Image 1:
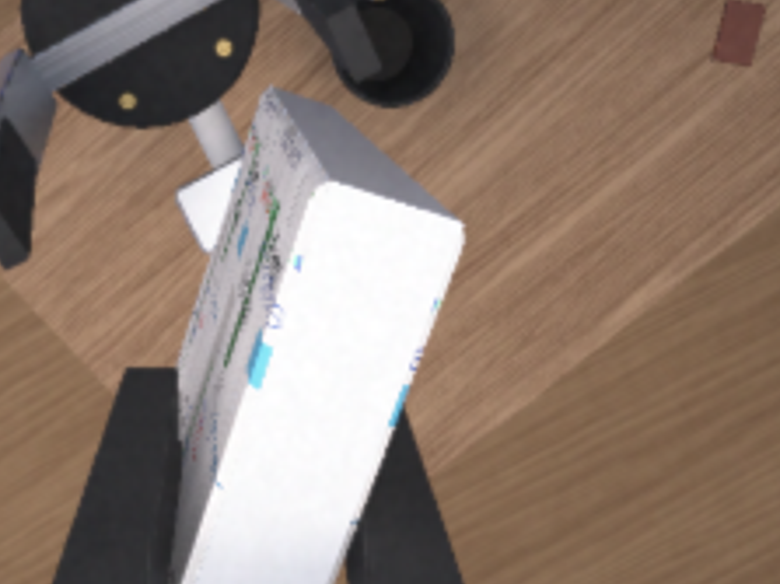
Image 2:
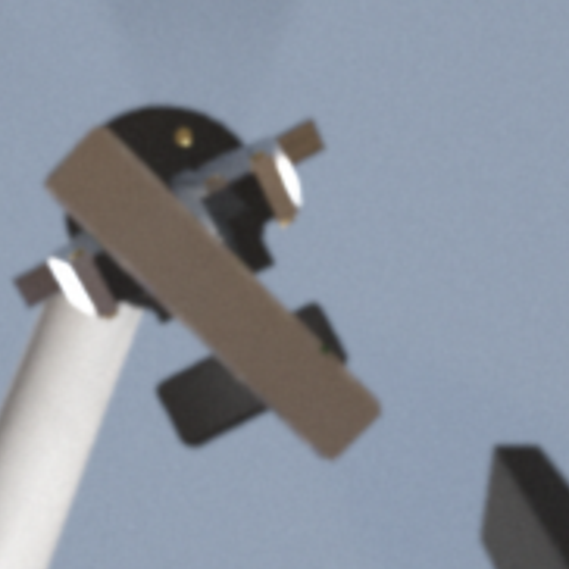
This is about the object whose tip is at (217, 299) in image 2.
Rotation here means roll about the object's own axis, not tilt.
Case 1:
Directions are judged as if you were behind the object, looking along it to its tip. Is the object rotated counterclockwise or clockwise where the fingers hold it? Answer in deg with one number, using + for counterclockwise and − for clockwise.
-18

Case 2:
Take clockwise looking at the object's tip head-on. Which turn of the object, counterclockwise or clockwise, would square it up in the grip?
Clockwise

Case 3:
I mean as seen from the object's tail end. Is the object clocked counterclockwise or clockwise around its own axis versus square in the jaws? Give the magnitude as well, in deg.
18 degrees clockwise
